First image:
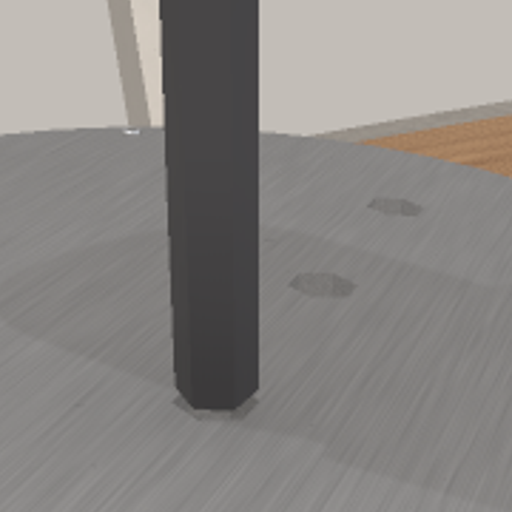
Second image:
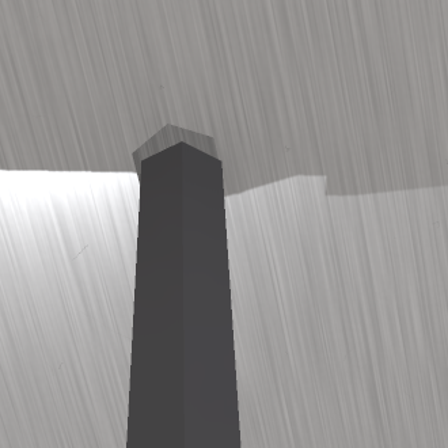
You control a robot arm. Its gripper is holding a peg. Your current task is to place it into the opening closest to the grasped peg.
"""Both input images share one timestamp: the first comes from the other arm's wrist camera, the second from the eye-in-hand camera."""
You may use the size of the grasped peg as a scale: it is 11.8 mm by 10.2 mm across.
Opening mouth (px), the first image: (215, 401)
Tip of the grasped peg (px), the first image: (216, 392)
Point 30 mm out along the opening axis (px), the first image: (227, 198)
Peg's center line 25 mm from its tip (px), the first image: (213, 233)
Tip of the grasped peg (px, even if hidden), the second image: (181, 177)
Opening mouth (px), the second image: (177, 167)
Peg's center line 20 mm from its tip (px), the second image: (182, 275)
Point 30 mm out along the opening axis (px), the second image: (171, 284)
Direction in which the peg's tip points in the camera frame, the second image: [-0.04, -0.48, 0.88]
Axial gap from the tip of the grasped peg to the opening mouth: 2 mm
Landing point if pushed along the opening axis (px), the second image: (181, 171)
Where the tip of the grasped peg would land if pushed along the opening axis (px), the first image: (216, 404)
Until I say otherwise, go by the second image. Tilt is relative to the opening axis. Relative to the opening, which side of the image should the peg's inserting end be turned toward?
Right
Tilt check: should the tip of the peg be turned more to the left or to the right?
right
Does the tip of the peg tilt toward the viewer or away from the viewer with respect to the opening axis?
Toward
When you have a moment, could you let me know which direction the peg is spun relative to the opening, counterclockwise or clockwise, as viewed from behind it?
Clockwise
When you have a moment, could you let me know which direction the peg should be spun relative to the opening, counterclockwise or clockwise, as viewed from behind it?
Counterclockwise
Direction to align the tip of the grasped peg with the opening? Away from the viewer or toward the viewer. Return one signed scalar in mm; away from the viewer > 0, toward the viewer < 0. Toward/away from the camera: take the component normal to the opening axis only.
-1
